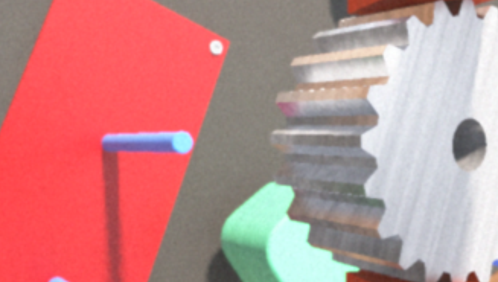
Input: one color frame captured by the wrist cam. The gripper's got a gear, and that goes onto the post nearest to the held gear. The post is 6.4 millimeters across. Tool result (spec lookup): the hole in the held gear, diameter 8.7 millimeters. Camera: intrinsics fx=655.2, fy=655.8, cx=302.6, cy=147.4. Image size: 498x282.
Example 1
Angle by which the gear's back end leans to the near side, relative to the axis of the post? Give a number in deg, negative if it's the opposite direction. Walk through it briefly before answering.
If it were straight, the gear would be seen about 41° from end-on
It's seen about 43° from end-on
Its back end leans 43 - 41 = 2° to the far side, so its leading end points to the near side
So: -2
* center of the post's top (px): (183, 142)
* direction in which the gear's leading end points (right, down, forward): [-0.60, -0.03, 0.80]
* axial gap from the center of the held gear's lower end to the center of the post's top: 87.9 mm
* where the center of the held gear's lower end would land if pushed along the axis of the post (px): (179, 143)
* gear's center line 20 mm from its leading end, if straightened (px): (454, 142)
